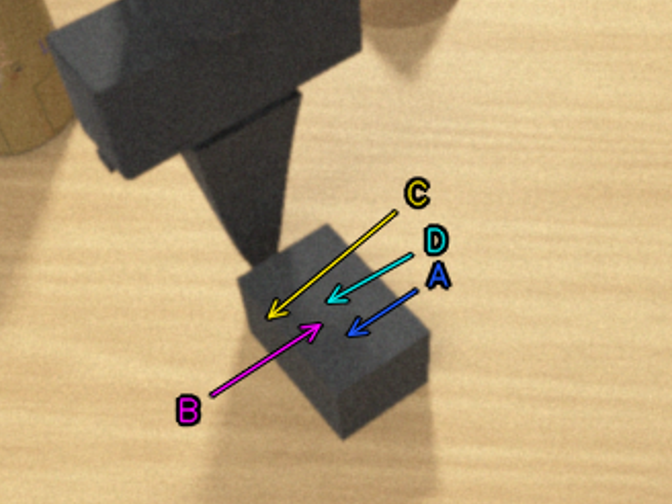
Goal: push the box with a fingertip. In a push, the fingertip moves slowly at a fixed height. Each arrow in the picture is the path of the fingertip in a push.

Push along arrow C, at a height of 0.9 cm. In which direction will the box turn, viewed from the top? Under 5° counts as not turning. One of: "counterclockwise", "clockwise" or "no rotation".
counterclockwise
